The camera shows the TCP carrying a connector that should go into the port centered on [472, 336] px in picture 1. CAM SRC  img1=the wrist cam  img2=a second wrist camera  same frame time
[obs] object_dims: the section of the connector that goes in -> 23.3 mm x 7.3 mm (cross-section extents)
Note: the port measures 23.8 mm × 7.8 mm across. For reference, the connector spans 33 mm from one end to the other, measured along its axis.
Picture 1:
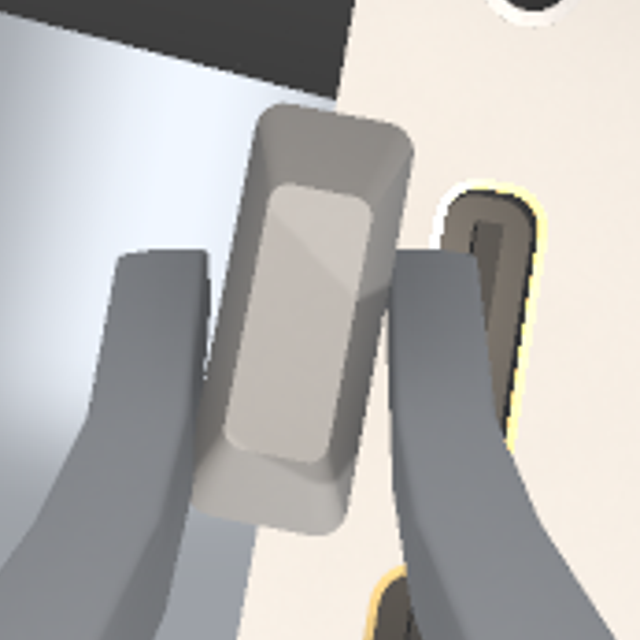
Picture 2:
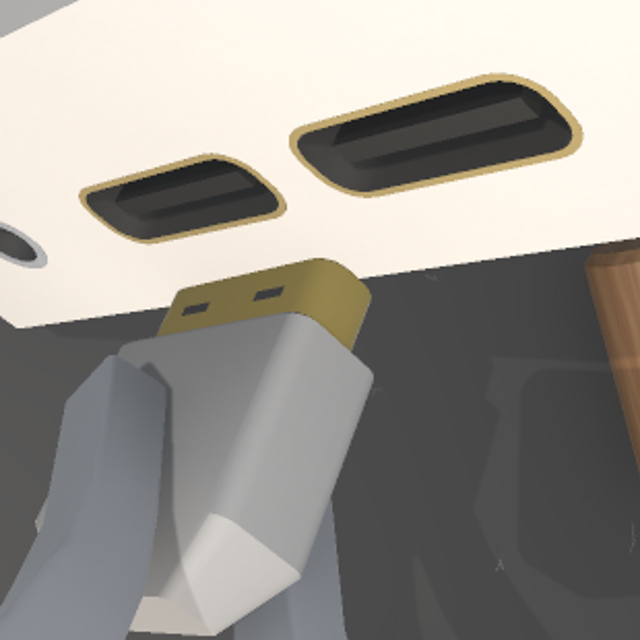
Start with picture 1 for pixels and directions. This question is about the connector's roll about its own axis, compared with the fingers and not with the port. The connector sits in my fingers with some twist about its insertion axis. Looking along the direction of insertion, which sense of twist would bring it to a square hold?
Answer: Counterclockwise
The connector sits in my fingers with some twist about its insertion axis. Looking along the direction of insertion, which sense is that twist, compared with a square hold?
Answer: Clockwise
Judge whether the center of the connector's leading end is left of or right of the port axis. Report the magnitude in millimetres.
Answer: left, 13.3 mm
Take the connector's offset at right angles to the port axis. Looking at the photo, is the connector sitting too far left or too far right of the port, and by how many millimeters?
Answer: Too far left, 13.3 mm
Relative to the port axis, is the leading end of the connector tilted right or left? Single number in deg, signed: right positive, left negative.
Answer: -1
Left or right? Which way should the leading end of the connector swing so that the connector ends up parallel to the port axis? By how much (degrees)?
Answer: right, 1 degree
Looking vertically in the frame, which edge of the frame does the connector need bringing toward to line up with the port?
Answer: The bottom edge
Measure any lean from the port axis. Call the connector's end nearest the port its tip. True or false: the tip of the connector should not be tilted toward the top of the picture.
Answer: True
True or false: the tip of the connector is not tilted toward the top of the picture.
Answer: False
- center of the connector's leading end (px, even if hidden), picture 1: (307, 297)
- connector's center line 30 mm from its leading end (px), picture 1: (299, 319)
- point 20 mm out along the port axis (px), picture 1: (489, 335)
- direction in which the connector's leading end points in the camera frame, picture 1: [0.00, 0.13, 0.99]
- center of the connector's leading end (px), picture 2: (269, 295)
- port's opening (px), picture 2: (176, 202)
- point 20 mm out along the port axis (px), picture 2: (80, 393)
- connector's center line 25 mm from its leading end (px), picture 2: (167, 531)
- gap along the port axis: 0.9 mm
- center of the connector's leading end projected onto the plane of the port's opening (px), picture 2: (273, 287)
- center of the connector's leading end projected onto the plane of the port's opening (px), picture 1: (307, 297)
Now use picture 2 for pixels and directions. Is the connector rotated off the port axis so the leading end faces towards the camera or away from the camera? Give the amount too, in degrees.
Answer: away, 4 degrees
